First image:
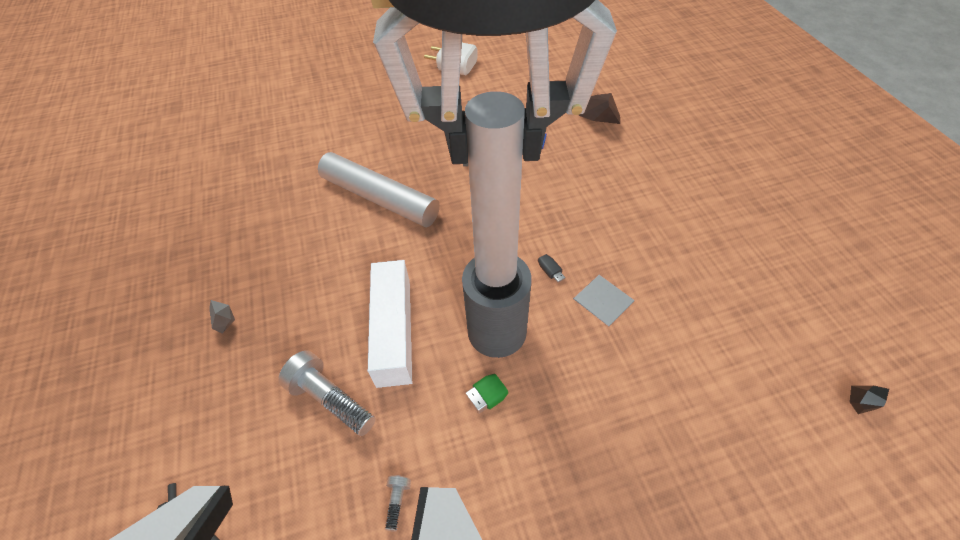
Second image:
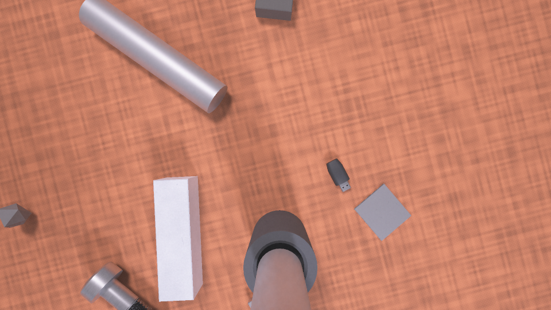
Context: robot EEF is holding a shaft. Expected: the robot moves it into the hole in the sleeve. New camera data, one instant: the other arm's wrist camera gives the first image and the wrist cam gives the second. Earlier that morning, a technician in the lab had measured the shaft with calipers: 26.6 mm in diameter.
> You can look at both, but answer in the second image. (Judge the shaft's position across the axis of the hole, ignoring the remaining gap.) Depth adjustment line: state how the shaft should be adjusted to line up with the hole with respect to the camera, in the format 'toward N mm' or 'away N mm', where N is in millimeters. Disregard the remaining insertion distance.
away 1.1 mm
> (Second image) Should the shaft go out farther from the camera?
Yes
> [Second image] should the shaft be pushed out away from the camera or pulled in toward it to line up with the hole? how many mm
pushed out away from the camera, 1.1 mm
